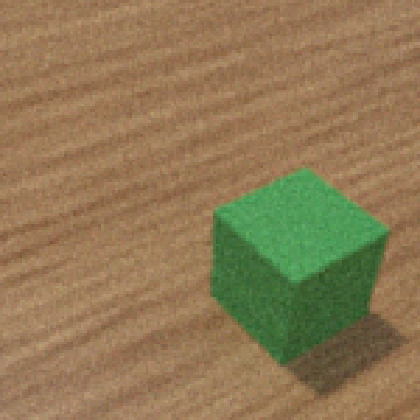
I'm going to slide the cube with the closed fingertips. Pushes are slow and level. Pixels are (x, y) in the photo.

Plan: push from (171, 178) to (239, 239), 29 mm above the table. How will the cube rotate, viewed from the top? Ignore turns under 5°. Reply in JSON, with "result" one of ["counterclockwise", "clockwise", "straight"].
{"result": "counterclockwise"}
